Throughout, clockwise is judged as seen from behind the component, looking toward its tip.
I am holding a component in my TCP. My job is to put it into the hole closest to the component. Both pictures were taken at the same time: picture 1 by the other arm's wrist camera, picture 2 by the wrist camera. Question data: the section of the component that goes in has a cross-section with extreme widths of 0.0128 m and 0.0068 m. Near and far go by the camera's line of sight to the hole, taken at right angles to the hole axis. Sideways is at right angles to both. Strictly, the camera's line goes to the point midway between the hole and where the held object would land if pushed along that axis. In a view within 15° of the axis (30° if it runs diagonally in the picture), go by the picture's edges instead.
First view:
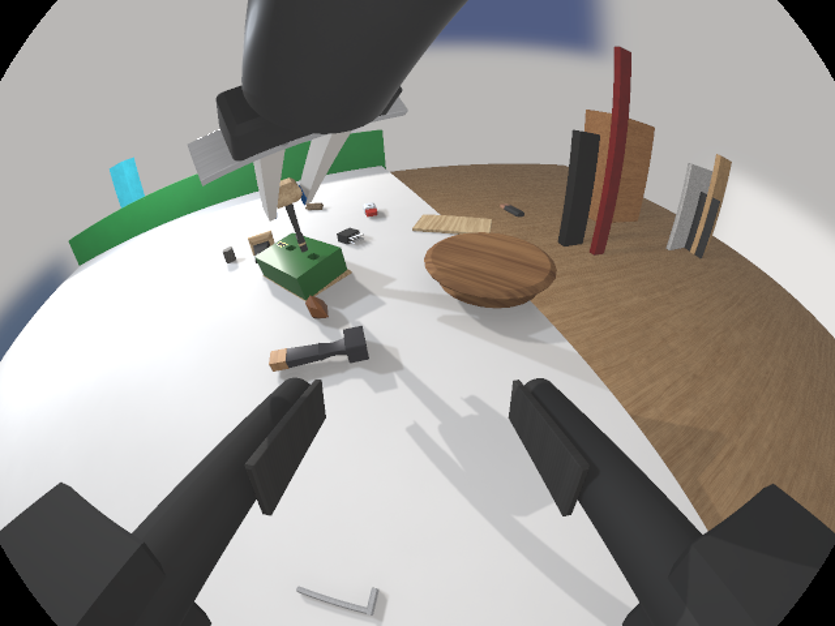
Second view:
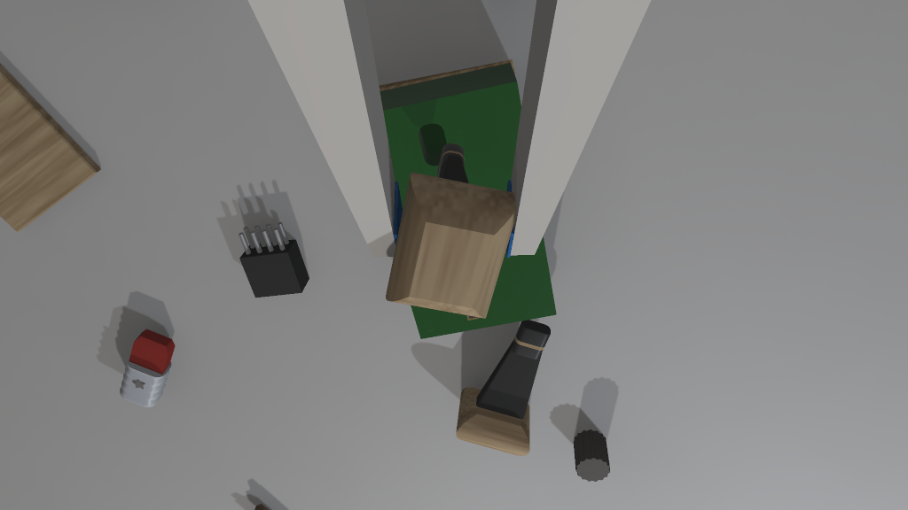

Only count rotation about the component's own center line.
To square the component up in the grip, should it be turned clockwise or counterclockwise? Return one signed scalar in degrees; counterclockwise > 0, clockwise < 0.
13
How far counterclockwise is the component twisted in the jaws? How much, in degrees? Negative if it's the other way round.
-13
